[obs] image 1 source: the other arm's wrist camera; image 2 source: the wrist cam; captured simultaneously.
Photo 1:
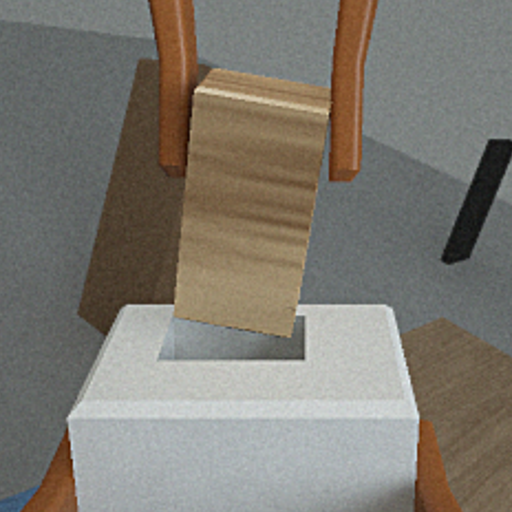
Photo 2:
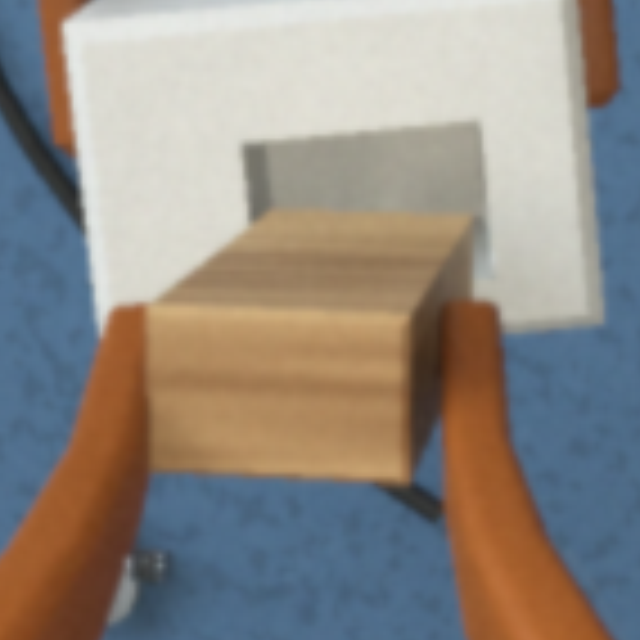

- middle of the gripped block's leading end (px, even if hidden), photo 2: (372, 274)
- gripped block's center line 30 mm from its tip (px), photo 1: (259, 149)

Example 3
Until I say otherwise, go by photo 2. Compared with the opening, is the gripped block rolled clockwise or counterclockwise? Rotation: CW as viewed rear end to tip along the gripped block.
clockwise

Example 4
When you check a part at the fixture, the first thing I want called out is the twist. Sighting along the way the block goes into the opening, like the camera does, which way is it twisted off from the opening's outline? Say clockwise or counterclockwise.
clockwise
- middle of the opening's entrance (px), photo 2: (368, 211)
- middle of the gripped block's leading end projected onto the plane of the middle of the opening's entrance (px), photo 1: (238, 321)
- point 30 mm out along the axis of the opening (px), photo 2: (359, 315)
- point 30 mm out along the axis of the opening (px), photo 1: (229, 163)

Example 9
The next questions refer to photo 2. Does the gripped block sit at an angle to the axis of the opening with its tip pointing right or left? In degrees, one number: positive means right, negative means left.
+9.4

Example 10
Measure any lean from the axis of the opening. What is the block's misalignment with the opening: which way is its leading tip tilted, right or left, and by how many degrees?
Right, 9.4 degrees
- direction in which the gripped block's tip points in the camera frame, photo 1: [-0.15, 0.89, 0.44]
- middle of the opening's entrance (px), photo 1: (235, 337)
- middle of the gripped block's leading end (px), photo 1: (237, 310)
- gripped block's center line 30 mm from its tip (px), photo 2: (305, 359)

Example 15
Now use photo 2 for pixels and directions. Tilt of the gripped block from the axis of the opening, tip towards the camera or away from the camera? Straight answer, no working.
away

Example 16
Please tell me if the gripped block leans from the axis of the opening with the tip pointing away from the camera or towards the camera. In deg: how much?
away, 4.5°

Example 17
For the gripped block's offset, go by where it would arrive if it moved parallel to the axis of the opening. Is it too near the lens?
No

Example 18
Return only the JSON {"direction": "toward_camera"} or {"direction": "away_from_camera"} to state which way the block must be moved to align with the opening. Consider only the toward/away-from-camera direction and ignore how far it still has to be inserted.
{"direction": "toward_camera"}
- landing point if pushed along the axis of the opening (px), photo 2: (373, 267)
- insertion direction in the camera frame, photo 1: [0.00, 0.94, 0.35]
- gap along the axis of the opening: 2 mm

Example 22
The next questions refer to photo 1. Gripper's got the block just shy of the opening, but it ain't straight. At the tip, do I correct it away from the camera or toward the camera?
Toward

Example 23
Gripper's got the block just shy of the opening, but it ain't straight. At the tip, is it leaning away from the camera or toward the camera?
Away
